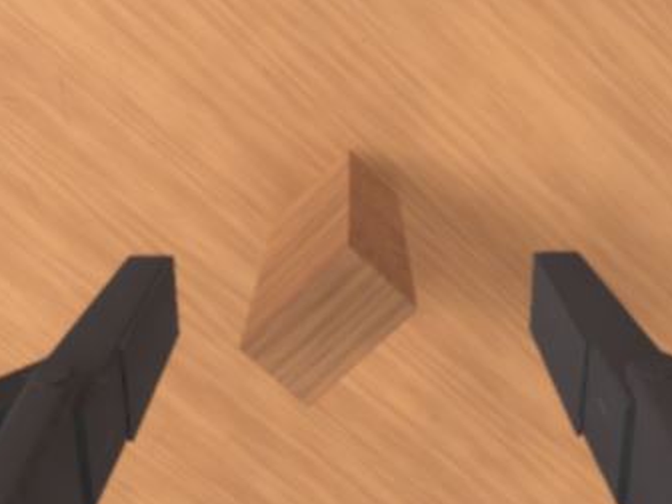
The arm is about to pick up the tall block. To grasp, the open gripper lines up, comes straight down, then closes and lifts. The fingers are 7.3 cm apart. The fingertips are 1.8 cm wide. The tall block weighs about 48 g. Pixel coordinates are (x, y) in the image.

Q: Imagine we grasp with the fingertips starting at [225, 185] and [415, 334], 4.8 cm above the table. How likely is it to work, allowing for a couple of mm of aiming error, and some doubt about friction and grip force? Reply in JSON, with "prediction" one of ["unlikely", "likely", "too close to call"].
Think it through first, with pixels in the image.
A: Way in: clear.
The fingers overlap it by 3.9 cm from their tips.
Width at the pads: 2.4 cm
Once gripped, the pads press on it head-on.
Weight: about 48 g
Center of mass: [332, 258], 0.1 cm horizontally from the middle of where it's gripped
The pads can hold that.
Answer: {"prediction": "likely"}
